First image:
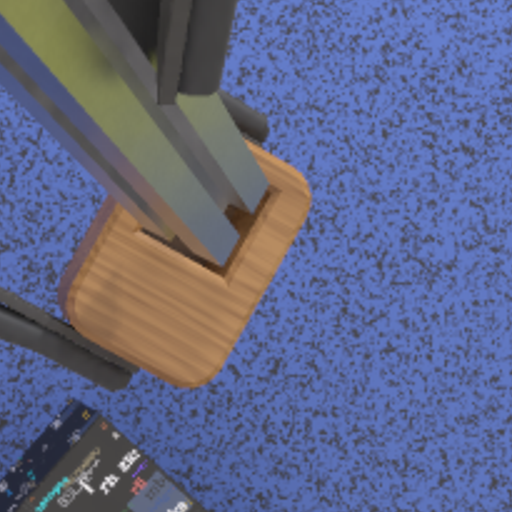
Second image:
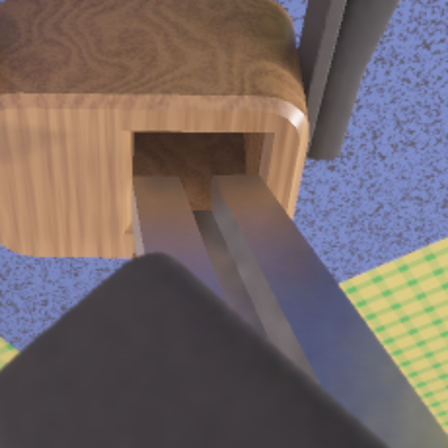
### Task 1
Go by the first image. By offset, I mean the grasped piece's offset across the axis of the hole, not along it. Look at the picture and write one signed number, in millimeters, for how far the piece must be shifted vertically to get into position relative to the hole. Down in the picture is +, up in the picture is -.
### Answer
+1.1 mm
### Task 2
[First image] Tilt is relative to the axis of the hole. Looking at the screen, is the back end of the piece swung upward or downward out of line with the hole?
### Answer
upward
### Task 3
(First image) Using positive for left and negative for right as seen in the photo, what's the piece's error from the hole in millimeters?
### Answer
+2.8 mm
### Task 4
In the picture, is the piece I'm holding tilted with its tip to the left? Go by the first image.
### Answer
No
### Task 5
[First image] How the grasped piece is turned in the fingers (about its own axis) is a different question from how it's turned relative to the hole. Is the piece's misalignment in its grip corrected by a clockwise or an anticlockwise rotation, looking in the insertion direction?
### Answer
Anticlockwise
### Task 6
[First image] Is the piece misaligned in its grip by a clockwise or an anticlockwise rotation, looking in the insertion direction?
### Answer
Clockwise
